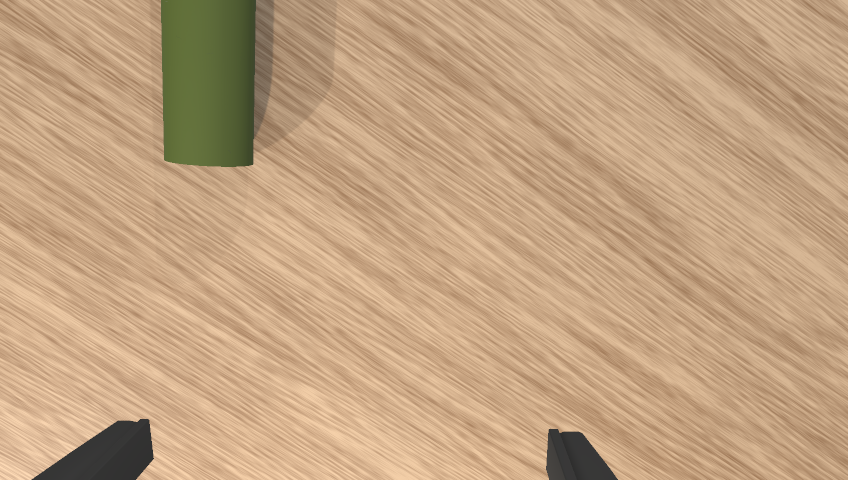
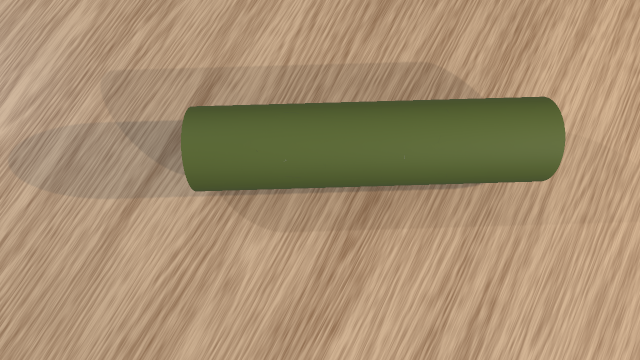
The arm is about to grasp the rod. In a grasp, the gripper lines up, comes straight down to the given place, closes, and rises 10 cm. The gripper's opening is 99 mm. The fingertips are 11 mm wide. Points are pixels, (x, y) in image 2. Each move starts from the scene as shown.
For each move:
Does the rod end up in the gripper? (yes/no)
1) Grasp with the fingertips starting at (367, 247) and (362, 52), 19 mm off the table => yes
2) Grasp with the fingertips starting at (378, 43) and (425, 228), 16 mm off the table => yes
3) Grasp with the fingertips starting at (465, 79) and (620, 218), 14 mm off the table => no
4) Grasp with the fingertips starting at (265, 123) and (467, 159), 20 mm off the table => no
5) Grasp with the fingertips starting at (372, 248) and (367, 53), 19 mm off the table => yes
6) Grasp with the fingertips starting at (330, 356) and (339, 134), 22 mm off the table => no
